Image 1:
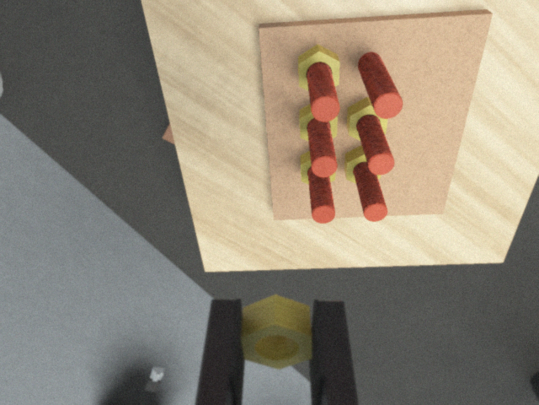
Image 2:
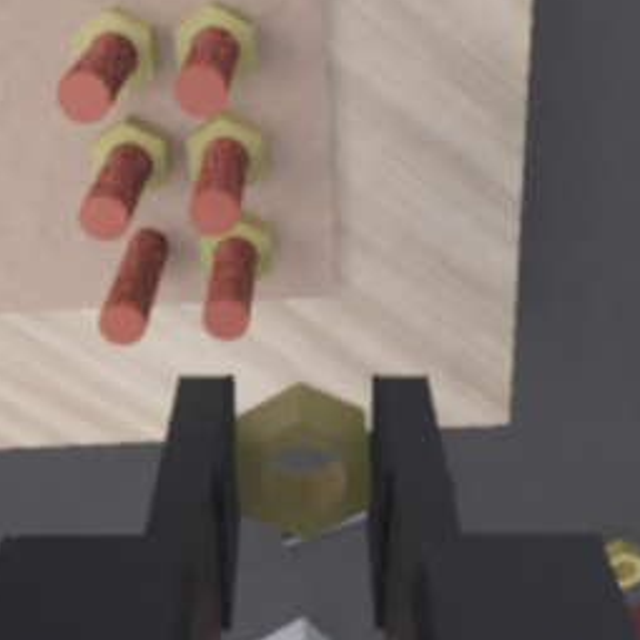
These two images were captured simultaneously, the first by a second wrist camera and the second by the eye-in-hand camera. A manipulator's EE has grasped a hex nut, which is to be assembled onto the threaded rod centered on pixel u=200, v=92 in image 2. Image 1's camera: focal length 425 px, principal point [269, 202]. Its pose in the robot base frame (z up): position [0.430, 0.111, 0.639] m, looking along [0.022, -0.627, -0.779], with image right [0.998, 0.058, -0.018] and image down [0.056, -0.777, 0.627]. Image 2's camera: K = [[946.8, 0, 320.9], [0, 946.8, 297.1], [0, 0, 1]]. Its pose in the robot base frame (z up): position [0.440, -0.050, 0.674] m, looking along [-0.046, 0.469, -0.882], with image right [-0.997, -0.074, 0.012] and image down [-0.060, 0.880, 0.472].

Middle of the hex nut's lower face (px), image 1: [277, 317]
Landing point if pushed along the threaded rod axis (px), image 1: [277, 162]
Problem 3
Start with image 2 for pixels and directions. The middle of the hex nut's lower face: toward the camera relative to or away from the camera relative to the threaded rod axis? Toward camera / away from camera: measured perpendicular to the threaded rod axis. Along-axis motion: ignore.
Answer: Away
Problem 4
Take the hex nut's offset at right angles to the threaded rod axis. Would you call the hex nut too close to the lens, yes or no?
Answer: No
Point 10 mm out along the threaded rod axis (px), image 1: [325, 231]
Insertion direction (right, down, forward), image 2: [-0.01, -0.47, 0.88]
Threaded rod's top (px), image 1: [323, 215]
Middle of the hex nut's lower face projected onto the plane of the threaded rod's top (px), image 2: [305, 223]
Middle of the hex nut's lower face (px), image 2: [303, 440]
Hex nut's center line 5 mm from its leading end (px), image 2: [303, 464]
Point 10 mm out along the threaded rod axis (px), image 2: [194, 108]
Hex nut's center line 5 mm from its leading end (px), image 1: [277, 335]
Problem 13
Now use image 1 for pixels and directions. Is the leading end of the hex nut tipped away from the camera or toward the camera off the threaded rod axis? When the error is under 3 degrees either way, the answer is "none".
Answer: none
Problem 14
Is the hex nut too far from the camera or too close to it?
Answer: Too close to the camera, by 27.3 mm.
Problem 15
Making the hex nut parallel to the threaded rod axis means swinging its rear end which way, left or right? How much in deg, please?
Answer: 0 degrees
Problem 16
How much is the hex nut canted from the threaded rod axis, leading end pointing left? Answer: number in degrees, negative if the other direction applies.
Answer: 0
